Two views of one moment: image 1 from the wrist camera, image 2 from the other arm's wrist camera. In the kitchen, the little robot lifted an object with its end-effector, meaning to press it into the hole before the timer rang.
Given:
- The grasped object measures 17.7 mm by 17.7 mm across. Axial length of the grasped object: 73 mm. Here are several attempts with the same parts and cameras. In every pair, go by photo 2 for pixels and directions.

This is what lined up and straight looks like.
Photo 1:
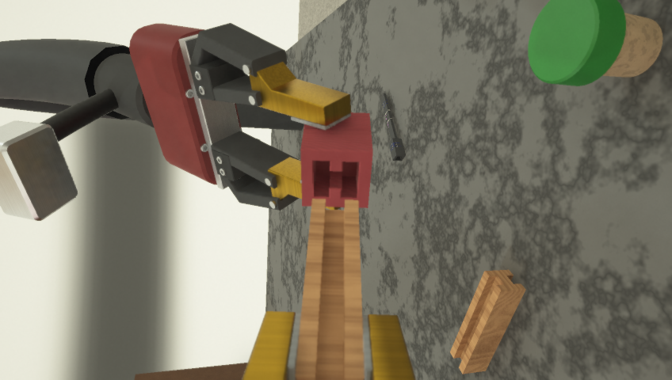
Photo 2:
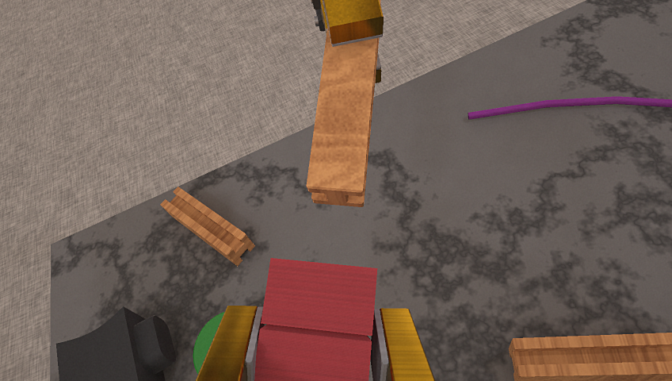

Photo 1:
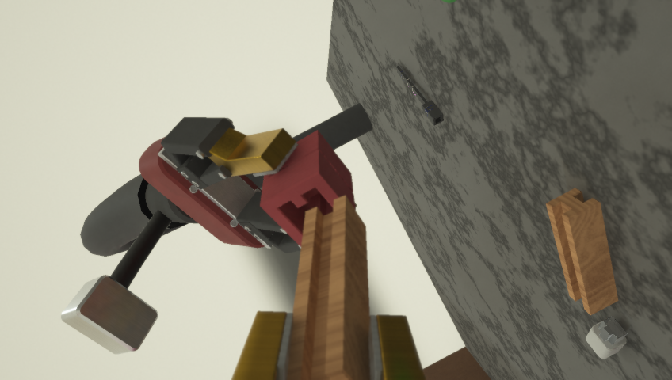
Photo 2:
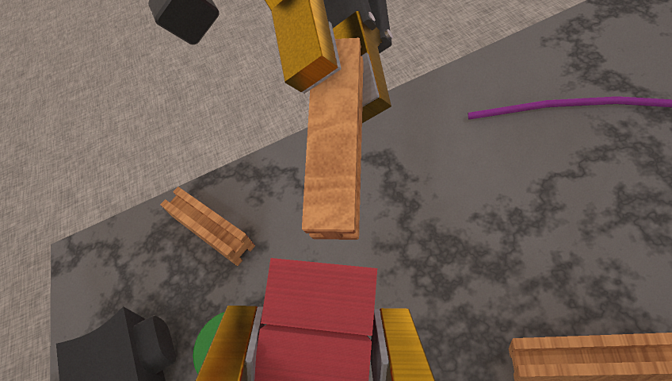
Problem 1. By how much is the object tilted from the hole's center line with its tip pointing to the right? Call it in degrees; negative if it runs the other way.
4

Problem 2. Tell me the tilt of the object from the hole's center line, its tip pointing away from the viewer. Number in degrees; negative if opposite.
2

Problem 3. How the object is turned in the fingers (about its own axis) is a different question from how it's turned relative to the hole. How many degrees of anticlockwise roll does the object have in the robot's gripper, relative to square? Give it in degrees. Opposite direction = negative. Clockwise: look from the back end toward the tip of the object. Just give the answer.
30

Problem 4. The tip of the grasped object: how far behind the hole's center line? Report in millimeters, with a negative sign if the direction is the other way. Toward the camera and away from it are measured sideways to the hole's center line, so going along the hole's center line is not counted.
14.2

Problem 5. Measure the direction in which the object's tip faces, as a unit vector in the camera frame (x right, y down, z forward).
[-0.04, 0.96, -0.26]

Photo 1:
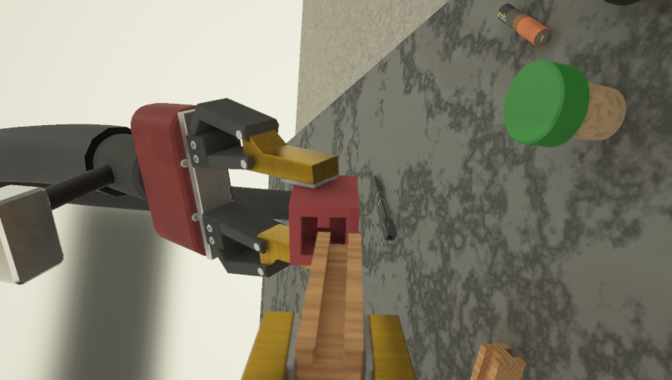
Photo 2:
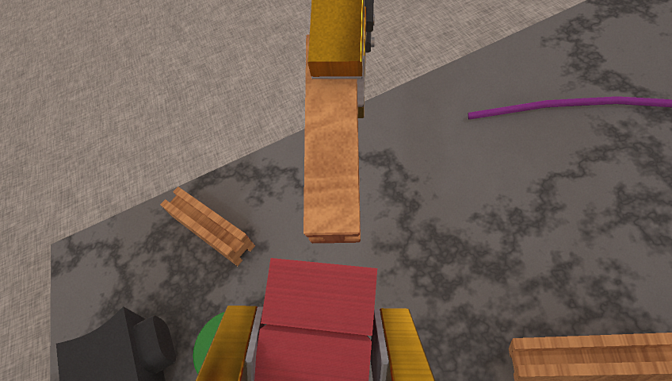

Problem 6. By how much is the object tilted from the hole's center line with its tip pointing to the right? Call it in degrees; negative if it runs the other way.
7

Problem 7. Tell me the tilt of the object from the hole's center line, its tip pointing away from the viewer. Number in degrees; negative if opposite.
2

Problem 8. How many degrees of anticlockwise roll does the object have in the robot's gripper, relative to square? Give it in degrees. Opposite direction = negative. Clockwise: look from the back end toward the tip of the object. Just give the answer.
0

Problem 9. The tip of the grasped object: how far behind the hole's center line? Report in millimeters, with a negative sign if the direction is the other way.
6.6

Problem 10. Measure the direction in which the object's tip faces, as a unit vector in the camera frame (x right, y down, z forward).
[0.01, 0.96, -0.27]

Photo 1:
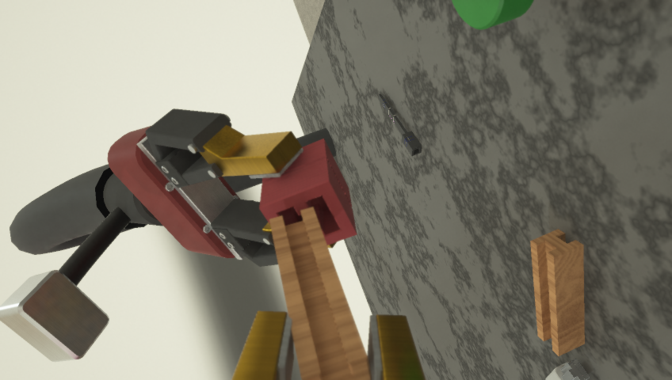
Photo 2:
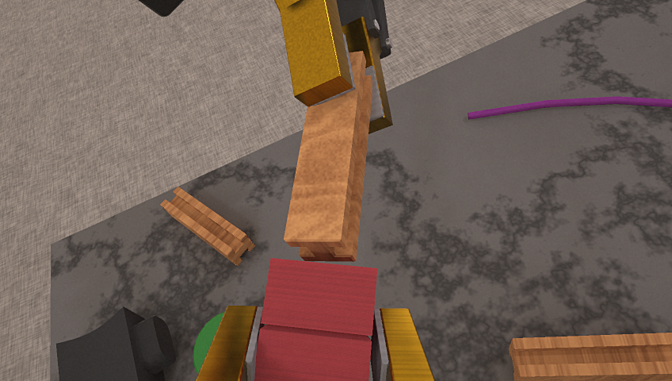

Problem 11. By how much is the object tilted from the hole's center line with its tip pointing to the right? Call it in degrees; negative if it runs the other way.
-1

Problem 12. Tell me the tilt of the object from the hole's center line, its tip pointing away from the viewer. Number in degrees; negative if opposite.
-10

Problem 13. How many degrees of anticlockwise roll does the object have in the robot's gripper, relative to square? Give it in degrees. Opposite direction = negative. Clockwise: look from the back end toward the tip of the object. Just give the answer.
12

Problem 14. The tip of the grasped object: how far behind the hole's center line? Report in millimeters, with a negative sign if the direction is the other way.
-4.8

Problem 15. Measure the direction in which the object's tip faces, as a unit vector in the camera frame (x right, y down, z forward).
[-0.11, 0.88, -0.46]

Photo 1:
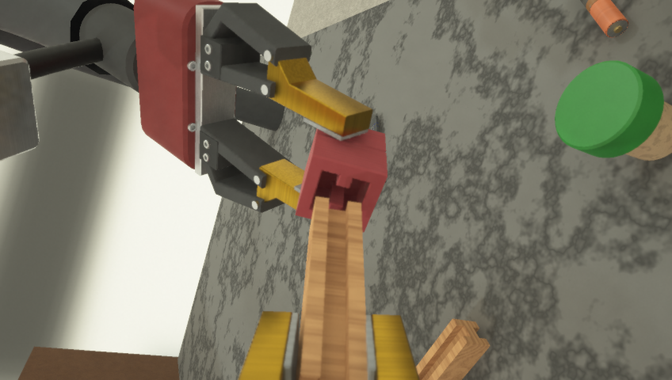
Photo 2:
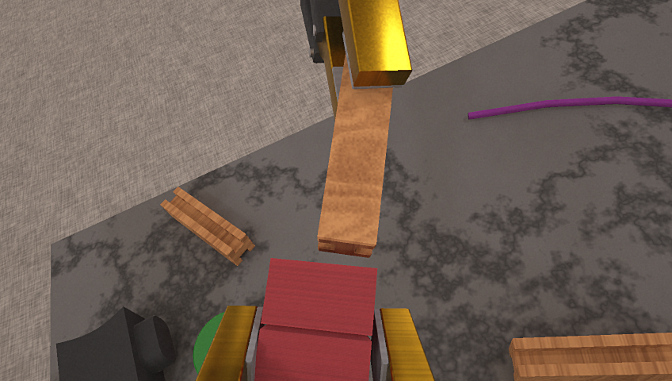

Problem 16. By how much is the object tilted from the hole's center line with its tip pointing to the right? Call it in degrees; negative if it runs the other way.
-2

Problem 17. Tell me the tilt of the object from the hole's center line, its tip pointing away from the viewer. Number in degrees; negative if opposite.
-3

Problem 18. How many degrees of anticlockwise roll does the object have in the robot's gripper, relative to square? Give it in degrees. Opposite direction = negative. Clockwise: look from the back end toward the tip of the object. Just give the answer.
-8

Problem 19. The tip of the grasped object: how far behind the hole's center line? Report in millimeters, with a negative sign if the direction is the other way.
-0.7

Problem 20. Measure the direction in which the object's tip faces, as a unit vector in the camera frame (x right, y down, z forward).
[-0.13, 0.93, -0.34]
